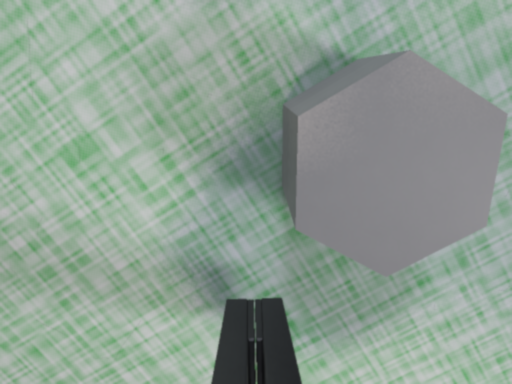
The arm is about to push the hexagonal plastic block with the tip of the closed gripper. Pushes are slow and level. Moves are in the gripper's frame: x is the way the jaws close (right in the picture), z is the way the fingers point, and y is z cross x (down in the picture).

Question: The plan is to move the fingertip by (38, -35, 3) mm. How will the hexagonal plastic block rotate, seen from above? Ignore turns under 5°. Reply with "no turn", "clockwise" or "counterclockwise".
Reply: counterclockwise

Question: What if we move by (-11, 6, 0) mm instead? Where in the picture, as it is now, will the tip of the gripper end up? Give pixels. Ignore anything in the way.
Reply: (219, 337)
